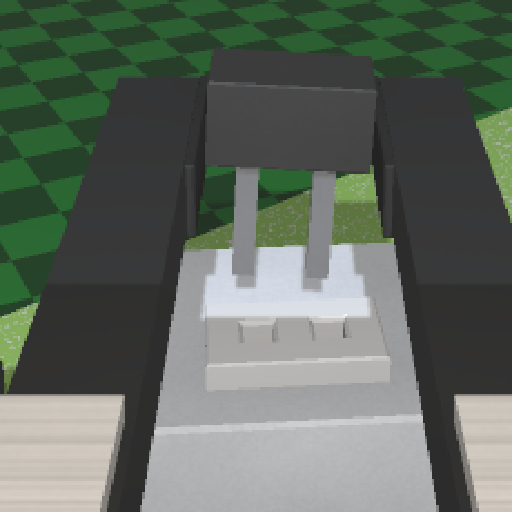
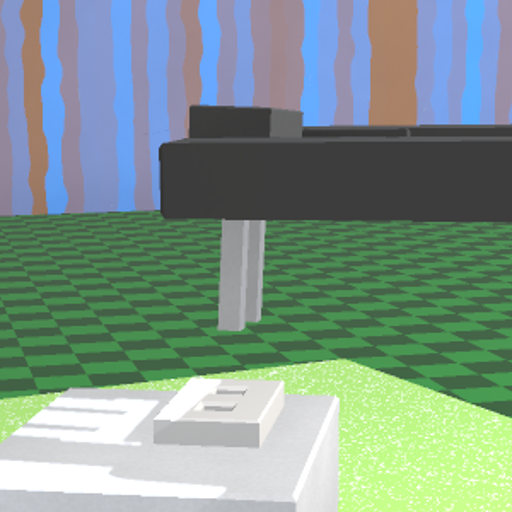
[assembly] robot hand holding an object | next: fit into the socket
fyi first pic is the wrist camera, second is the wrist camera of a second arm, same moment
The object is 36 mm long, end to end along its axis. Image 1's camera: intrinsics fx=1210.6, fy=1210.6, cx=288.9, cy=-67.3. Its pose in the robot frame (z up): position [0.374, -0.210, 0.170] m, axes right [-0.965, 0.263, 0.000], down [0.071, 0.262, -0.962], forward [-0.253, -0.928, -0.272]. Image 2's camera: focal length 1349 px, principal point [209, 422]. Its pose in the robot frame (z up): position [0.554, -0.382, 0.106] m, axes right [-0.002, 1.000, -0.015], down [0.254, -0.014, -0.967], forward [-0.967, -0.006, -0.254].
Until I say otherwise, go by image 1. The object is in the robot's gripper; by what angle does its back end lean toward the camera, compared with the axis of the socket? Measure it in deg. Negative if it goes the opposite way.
2
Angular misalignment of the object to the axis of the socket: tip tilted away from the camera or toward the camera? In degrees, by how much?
away, 2 degrees
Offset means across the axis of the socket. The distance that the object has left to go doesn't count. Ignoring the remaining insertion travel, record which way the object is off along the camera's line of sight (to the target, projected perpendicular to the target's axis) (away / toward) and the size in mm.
Toward, 4 mm
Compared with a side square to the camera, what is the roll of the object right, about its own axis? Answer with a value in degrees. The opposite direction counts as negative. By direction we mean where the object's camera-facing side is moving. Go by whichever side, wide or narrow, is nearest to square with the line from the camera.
2
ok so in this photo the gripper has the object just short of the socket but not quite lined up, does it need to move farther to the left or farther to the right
farther to the right
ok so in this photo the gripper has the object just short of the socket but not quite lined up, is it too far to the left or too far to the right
too far to the left
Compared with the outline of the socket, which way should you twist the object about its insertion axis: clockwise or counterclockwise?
Twist it counterclockwise.
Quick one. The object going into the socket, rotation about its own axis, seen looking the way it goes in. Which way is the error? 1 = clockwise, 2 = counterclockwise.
1
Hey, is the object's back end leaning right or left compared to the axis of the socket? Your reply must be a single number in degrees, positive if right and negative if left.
3
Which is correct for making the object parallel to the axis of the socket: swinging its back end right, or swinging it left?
left
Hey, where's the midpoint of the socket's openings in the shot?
[294, 329]
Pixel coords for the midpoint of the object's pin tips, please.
[279, 270]
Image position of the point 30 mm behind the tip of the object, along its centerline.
[290, 101]
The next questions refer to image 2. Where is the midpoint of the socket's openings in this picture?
[222, 397]
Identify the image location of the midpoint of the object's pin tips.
[240, 324]
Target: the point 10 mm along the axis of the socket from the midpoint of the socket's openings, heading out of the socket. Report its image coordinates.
[221, 341]
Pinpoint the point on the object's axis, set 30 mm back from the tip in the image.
[247, 143]
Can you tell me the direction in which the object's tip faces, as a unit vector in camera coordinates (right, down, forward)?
[-0.04, 0.98, 0.21]
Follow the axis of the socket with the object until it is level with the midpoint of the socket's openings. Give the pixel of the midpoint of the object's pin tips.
[240, 402]
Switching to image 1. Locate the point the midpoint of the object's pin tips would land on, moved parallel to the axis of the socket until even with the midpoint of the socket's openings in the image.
[280, 342]
